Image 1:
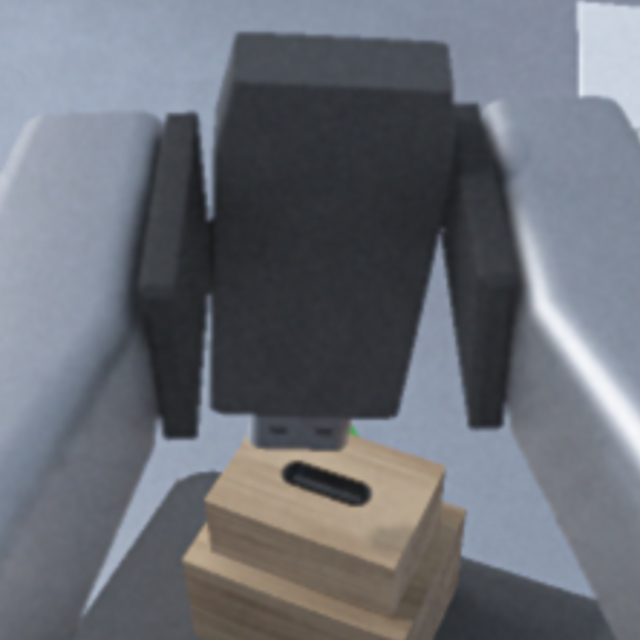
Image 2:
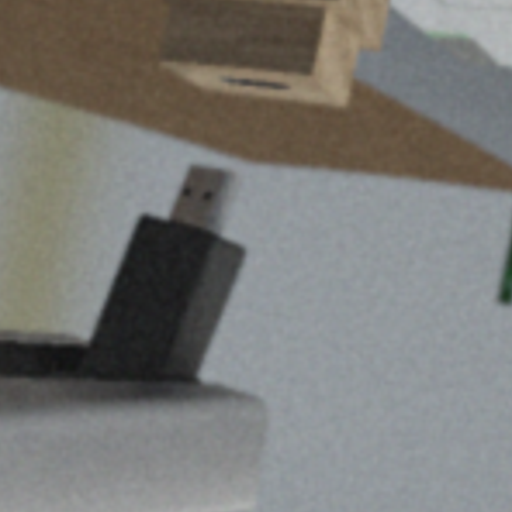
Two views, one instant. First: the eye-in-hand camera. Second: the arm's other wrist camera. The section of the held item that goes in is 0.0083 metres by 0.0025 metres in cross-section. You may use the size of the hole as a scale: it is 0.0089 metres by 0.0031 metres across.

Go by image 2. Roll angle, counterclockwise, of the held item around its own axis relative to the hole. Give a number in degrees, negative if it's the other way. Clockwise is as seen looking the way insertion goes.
25
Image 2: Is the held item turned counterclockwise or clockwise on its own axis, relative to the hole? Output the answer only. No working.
Counterclockwise
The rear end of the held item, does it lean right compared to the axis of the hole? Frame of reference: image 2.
No
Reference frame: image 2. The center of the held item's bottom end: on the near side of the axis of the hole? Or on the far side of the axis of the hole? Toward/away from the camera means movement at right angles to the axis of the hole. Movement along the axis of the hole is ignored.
Near side
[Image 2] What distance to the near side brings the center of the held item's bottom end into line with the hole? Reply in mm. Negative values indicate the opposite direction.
-4.6
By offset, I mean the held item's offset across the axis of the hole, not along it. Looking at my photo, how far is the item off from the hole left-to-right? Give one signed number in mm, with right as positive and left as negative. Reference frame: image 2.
-1.9 mm
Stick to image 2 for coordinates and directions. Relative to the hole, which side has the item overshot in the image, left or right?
Left
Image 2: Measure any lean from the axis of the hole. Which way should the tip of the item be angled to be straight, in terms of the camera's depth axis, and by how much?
Toward the camera, 2°
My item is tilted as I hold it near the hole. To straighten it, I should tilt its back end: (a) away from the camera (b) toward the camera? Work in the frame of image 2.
a
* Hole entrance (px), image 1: [326, 483]
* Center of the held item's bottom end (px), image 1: [298, 439]
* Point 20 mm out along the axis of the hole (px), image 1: [325, 325]
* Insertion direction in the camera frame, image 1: [0.01, 0.77, 0.64]
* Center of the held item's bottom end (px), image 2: [217, 170]
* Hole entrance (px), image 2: [253, 83]
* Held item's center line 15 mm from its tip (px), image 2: [164, 297]
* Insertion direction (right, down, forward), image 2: [0.20, -0.97, -0.16]
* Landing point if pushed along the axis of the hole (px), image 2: [238, 71]
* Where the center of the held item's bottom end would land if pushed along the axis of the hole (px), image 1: [301, 522]
